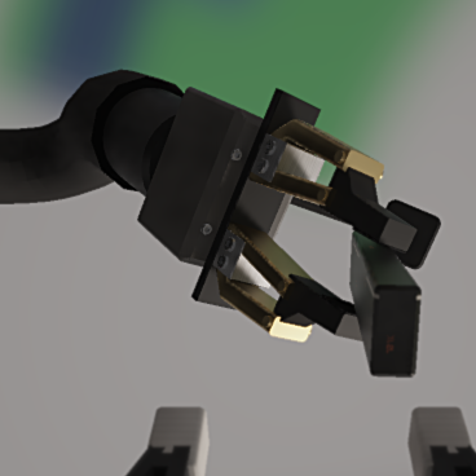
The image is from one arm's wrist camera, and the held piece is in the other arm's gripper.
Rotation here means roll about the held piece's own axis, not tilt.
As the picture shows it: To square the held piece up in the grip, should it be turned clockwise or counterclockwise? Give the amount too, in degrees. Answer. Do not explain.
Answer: 22.1° clockwise
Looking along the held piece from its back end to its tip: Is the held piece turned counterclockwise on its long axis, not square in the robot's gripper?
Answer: no
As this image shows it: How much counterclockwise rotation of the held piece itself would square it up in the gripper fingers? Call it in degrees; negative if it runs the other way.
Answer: -22.1
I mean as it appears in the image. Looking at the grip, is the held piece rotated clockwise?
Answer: no
